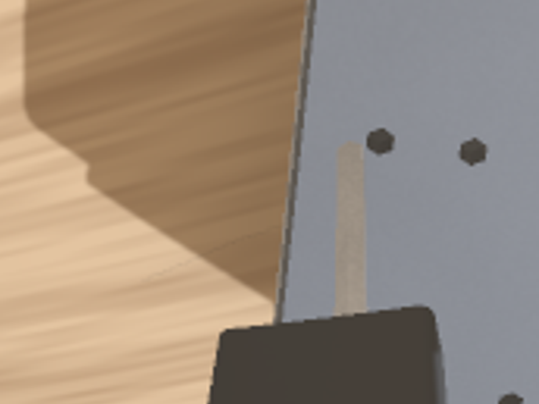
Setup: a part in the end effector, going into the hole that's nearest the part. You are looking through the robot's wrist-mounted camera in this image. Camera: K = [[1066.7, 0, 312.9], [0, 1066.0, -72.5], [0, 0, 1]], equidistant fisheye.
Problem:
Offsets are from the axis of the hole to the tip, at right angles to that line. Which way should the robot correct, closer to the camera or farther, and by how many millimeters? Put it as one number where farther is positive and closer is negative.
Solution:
+1.6 mm
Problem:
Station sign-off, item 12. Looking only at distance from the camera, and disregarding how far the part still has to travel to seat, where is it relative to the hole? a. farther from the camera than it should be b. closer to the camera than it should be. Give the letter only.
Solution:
b
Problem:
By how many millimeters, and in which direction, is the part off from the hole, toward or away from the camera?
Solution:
1.6 mm toward the camera
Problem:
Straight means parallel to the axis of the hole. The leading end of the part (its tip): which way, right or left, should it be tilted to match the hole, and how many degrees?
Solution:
Right, 4°
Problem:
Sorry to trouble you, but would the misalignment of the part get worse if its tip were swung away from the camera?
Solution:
No
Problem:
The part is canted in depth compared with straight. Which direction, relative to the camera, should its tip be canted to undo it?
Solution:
Away from the camera
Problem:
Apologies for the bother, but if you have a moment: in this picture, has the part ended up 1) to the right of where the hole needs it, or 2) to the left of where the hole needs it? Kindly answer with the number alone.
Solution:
2
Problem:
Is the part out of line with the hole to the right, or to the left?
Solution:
left
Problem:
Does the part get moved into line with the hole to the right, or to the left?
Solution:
right
